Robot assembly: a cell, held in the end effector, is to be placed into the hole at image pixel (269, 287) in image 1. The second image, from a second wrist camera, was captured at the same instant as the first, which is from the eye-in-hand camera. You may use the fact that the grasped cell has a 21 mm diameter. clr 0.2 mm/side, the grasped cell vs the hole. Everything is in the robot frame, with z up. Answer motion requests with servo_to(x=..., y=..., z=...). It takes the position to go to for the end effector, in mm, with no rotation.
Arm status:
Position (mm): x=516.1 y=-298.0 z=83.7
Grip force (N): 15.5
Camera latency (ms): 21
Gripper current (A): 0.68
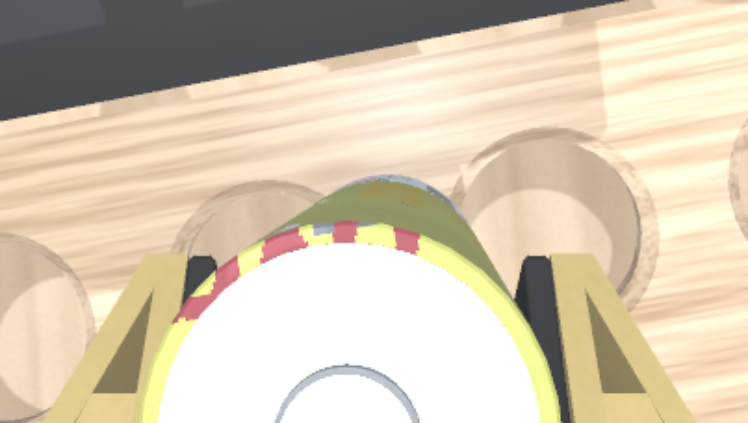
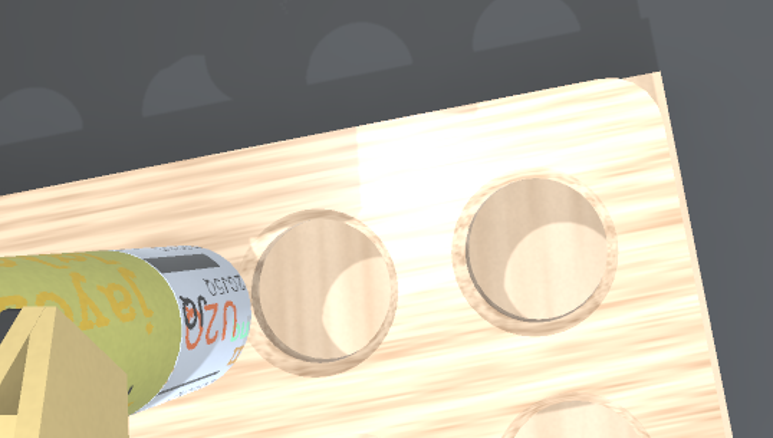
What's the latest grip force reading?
15.5 N

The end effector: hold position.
servo_to(x=516.1, y=-298.0, z=83.7)
